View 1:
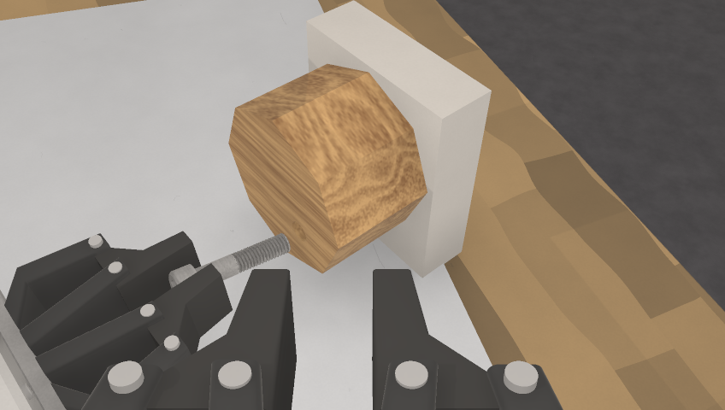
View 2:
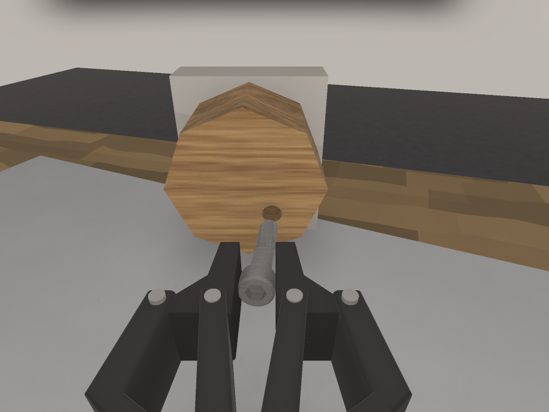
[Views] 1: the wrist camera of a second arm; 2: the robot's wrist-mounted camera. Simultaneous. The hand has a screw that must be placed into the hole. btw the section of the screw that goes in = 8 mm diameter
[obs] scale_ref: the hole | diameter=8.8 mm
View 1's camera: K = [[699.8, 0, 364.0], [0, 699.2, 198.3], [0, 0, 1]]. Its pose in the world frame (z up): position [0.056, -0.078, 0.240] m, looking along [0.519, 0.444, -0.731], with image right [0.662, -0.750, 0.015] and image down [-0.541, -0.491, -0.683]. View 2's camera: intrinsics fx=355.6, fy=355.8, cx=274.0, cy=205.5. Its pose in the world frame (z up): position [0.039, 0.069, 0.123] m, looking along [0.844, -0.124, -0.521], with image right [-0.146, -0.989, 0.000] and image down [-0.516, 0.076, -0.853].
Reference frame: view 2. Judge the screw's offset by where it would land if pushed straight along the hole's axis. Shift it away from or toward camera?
Toward

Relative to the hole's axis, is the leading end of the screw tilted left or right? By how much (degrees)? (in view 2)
5° right

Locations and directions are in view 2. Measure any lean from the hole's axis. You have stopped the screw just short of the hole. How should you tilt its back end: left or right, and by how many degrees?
Right, 5°

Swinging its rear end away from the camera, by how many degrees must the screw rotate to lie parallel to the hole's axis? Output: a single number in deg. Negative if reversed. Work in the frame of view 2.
6

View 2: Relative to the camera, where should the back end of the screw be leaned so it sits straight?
Away from the camera
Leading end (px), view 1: (285, 242)
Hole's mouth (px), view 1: (299, 231)
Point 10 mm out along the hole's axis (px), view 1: (277, 244)
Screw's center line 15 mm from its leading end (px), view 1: (249, 257)
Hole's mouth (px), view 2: (271, 213)
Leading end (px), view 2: (269, 227)
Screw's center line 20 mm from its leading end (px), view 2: (264, 252)
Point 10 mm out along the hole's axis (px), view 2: (271, 226)
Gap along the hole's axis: 6 mm
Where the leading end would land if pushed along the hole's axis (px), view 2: (269, 219)
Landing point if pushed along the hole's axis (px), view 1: (297, 235)

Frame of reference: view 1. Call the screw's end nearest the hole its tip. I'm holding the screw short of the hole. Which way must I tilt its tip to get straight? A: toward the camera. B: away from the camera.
A
